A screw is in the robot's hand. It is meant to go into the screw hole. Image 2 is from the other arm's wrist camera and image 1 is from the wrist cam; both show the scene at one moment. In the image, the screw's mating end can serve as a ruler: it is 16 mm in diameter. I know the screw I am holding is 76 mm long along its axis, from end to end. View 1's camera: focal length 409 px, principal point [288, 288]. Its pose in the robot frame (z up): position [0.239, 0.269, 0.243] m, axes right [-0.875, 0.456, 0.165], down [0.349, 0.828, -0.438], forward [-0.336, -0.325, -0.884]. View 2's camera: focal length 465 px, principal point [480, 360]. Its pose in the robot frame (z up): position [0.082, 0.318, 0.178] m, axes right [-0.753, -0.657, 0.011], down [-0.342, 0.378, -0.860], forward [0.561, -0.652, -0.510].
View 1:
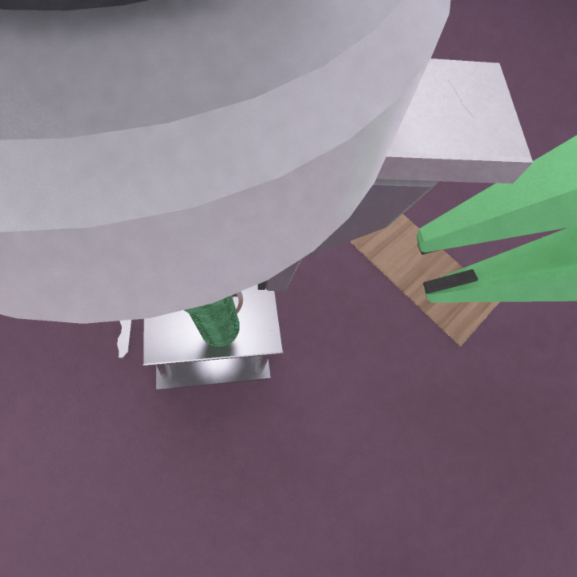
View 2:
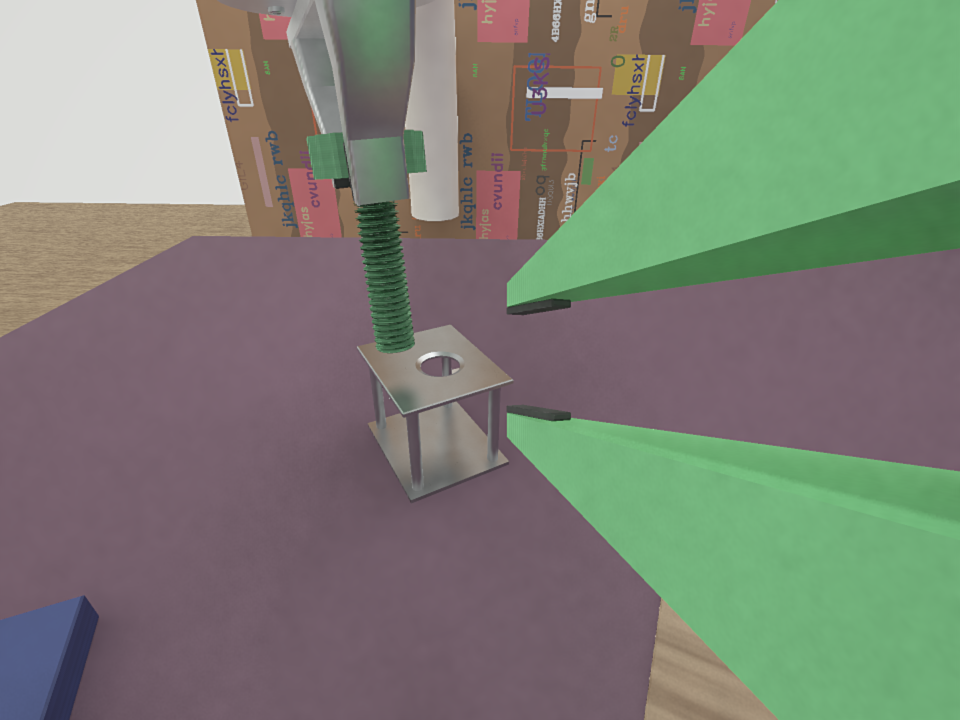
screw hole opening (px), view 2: [440, 363]
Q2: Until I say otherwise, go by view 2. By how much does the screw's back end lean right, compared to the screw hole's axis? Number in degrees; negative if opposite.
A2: -3
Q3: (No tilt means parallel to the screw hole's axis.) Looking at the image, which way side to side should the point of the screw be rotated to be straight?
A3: Left
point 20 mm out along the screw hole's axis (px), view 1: [220, 278]
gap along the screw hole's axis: 13 mm
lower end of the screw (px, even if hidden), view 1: [220, 328]
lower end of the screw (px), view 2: [395, 346]
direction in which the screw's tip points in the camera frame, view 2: [0.06, 0.92, 0.39]
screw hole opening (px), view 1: [219, 299]
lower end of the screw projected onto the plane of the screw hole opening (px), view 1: [219, 339]
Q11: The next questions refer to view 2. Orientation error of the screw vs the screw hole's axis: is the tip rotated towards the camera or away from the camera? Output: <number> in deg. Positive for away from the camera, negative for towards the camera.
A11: -8
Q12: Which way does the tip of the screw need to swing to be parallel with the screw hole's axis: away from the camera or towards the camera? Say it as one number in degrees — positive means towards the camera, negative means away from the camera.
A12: -8
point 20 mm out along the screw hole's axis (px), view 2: [438, 321]
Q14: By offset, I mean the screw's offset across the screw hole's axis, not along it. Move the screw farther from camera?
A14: Yes
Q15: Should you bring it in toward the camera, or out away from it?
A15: Out away from it
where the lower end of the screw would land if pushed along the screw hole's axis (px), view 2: [398, 373]
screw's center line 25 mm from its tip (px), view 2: [387, 285]
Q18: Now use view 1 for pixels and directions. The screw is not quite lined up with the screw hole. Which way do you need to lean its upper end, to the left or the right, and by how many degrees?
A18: To the right, 9°
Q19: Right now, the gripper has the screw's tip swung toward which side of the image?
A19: Right
